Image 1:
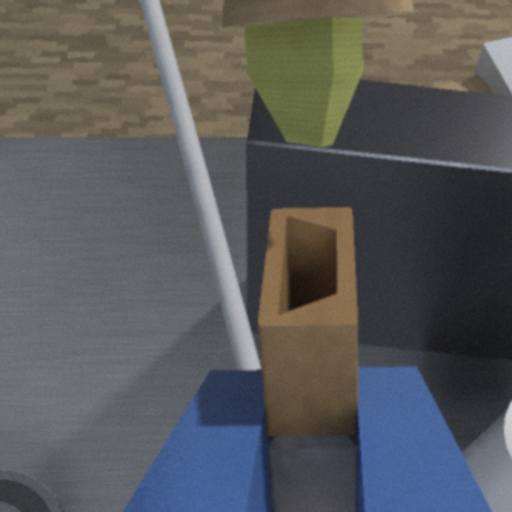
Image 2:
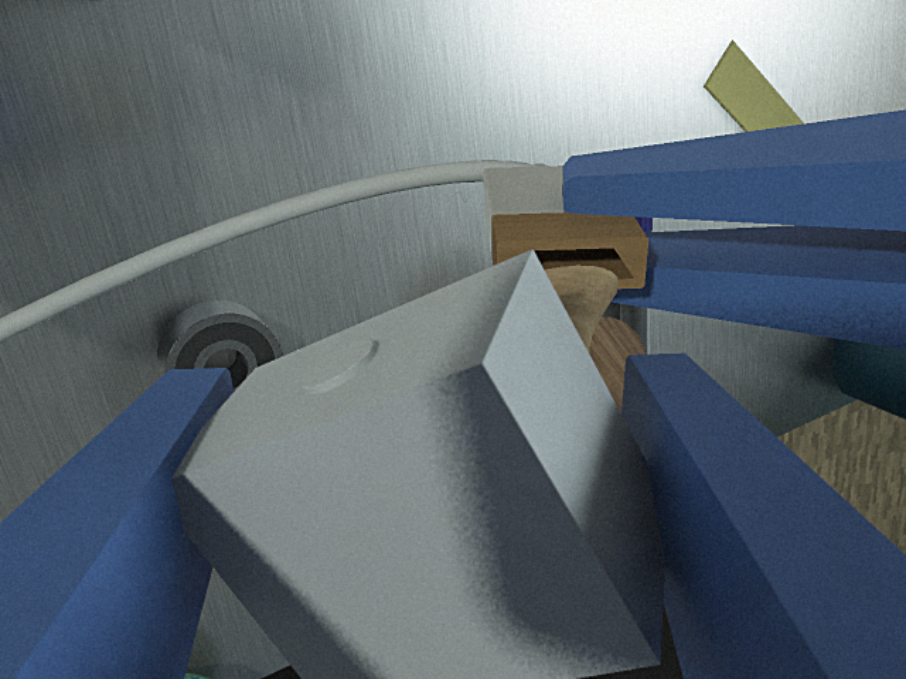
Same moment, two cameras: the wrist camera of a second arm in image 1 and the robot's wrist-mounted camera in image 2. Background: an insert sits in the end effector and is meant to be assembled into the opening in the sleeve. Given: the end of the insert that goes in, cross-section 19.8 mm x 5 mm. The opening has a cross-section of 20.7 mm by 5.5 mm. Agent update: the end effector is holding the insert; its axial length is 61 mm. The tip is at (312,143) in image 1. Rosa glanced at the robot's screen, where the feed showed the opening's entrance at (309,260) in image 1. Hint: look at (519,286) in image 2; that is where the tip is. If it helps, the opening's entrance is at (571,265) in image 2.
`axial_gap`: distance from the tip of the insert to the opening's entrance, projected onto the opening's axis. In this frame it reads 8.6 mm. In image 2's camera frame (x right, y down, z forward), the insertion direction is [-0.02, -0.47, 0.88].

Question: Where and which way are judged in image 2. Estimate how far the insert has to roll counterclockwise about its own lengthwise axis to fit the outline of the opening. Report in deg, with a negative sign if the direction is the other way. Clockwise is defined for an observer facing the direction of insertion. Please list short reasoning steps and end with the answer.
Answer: Across its tip, its midline runs from (516,281) to (522,292)
Matched to the opening, that would run from (519,280) to (519,292)
So it's rolled about 28° counterclockwise
So: -28
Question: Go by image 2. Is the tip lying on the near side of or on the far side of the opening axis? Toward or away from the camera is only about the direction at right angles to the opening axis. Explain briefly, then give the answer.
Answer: Image 2: tip at (519,286), opening at (571,265)
Image 1: tip at (312,143), opening at (309,260)
Let g be the gap along the axis, d the offset away from image 2's camera, and s the offset to the right in image 2
s ≈ -8.8 mm
In image 2 it looks 0.2 mm out along the axis: 0.41 g + 0.91 d + 0.07 s = 0.2
In image 1 it looks 11.9 mm out along the axis: 0.88 g - 0.12 d - 0.46 s = 11.9
Solving: g = 8.5 mm, d = -2.9 mm
So: Near side
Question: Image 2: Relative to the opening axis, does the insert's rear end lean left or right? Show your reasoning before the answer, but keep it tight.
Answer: Tip at (519,286)
50 mm back along its center line: (428,495)
If it were straight, that would be at (564,495)
The difference has a component of 131.0 px left
At about 9.92 px/mm, that's 131.0 / 9.92 = 13.2 mm
Its rear end leans asin(13.2 / 50) = 15° that way, so its tip points right
So: Left
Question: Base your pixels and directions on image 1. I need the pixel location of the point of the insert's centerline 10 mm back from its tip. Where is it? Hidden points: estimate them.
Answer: (307,40)
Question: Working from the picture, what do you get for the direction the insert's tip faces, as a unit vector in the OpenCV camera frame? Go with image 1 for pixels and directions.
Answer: [0.04, 0.94, 0.34]
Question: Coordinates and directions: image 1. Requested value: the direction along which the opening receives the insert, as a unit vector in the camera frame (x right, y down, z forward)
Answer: [0.02, 0.82, 0.58]
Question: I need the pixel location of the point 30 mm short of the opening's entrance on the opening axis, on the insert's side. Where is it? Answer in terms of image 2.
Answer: (605,355)
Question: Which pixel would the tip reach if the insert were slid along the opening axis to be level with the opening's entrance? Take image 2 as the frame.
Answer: (514,265)
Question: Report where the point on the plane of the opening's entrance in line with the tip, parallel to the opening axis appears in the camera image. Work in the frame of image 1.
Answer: (314,219)
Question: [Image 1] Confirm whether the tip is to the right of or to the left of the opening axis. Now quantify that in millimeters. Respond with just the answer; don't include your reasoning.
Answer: Right, 0.6 mm
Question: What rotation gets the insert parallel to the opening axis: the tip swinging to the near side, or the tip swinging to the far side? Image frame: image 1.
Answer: Far side
